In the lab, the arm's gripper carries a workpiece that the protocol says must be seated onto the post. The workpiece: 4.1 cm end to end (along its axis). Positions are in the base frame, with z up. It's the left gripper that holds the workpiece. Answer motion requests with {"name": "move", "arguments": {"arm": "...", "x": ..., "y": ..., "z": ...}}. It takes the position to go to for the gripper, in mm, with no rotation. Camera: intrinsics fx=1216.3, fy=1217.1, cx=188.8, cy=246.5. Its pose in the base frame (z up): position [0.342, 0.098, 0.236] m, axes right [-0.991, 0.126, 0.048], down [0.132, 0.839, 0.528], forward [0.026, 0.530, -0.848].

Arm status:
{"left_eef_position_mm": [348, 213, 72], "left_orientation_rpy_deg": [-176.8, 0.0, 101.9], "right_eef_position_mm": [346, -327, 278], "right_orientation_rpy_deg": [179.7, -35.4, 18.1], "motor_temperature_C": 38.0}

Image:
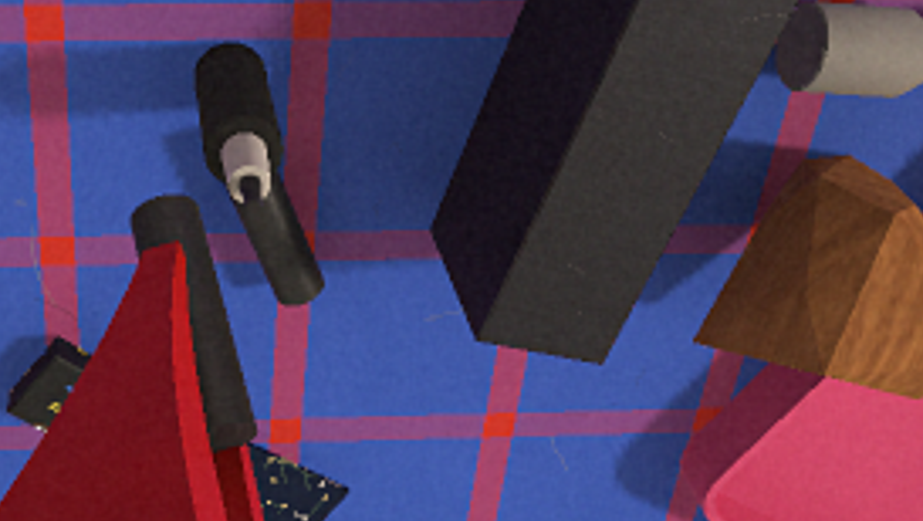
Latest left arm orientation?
[-176.8, 0.0, 101.9]
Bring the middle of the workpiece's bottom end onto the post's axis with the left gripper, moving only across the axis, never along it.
{"name": "move", "arguments": {"arm": "left", "x": 333, "y": 217, "z": 72}}
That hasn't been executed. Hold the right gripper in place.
{"name": "move", "arguments": {"arm": "right", "x": 346, "y": -327, "z": 278}}
